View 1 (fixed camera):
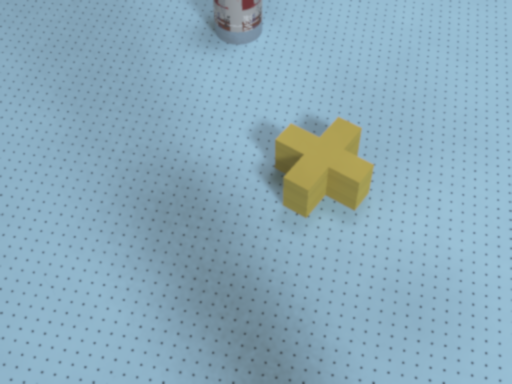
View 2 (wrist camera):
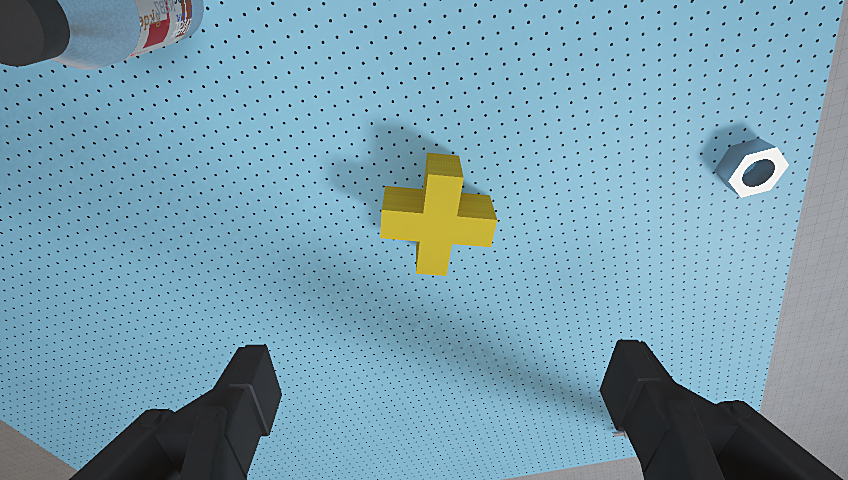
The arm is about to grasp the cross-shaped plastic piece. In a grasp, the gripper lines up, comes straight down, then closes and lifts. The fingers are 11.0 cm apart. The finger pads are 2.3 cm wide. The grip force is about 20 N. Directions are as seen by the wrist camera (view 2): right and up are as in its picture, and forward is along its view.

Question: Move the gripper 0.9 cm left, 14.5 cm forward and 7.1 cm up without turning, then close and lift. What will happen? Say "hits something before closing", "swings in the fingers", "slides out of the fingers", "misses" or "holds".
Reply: holds

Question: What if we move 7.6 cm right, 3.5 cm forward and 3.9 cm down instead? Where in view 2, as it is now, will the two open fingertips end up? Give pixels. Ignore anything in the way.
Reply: [489, 439] and [753, 435]

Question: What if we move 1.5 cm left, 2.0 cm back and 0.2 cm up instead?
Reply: [198, 383] and [584, 378]
